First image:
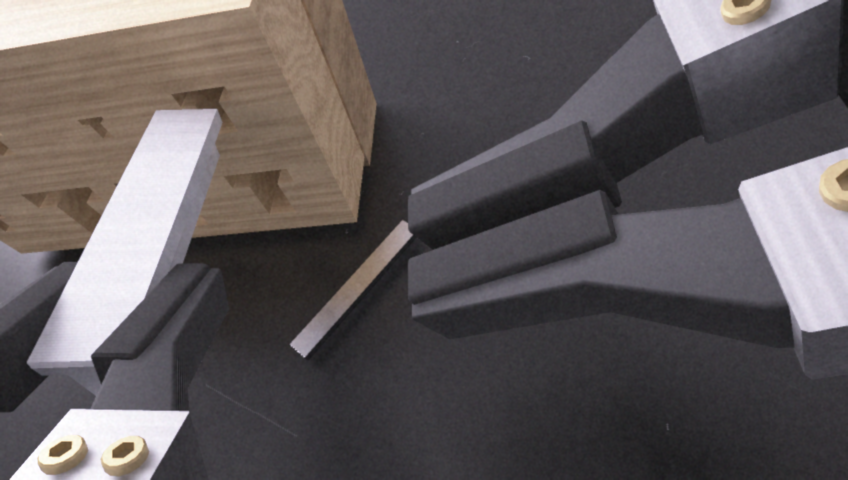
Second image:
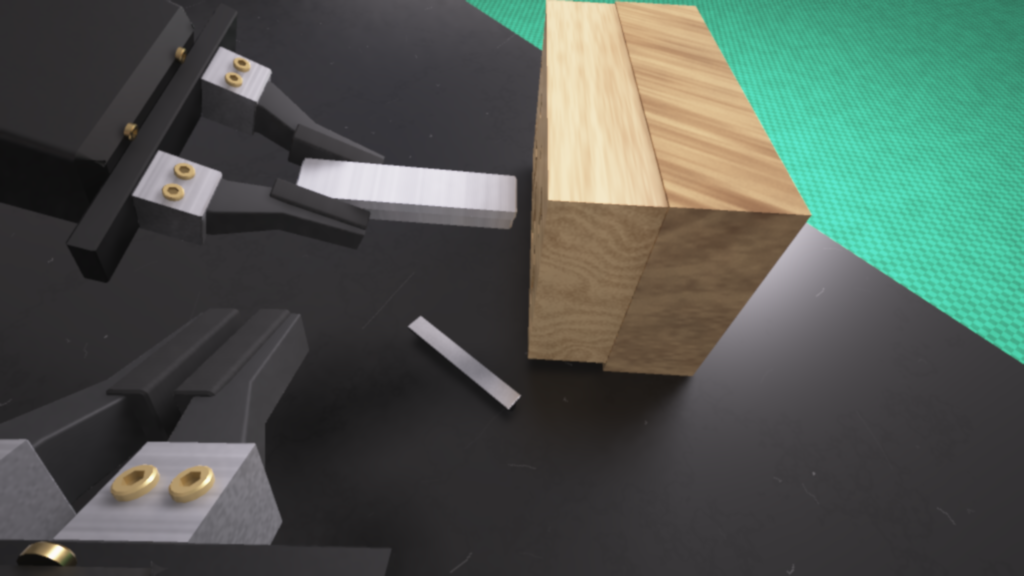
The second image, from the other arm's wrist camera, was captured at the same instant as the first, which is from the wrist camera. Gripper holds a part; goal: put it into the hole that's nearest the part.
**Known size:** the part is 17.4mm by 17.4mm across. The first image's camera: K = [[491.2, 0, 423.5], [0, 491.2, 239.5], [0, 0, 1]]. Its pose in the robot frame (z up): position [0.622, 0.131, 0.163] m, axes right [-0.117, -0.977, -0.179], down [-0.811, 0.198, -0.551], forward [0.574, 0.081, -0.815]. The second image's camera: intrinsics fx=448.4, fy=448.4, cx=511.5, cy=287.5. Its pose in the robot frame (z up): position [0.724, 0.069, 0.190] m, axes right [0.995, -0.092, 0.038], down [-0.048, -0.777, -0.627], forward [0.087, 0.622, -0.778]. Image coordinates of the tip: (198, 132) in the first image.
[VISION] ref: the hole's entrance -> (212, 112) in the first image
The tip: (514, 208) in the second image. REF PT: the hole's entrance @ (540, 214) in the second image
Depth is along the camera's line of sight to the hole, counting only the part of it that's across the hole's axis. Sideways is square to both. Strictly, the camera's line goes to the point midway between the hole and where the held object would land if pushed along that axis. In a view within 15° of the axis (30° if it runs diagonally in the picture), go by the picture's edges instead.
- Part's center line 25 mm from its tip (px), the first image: (174, 190)
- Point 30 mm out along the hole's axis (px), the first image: (185, 185)
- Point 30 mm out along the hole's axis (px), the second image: (464, 210)
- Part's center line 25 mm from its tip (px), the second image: (450, 203)
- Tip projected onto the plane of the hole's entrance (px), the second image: (540, 209)
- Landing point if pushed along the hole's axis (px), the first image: (207, 108)
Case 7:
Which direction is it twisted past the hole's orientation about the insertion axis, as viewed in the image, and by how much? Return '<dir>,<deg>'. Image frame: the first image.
clockwise,10
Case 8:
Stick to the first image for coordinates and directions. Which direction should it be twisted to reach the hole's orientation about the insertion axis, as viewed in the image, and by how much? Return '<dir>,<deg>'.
counterclockwise,10
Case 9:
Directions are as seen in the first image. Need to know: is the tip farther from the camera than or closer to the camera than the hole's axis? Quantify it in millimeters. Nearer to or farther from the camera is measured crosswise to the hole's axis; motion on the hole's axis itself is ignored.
1 mm closer
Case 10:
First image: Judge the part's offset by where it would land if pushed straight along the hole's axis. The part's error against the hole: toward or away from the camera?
Toward
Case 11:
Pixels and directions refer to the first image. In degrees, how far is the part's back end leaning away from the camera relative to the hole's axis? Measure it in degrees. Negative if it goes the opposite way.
-6
